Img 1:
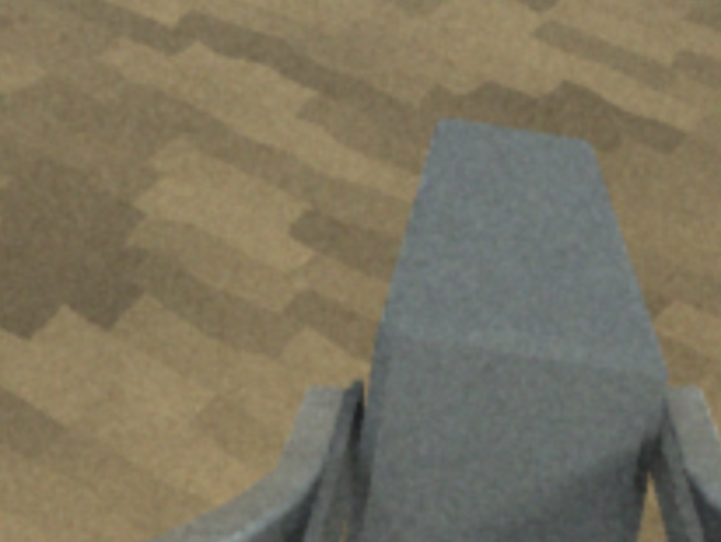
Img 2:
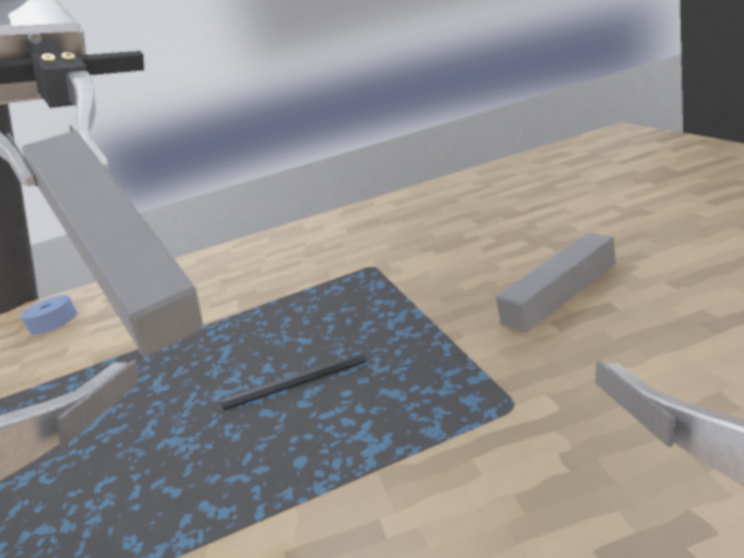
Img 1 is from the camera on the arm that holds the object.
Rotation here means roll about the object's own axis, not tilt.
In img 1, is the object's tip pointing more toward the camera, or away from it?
away

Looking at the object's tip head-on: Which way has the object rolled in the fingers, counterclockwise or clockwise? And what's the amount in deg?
counterclockwise, 9.3 deg

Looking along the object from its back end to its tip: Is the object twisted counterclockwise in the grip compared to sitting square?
no
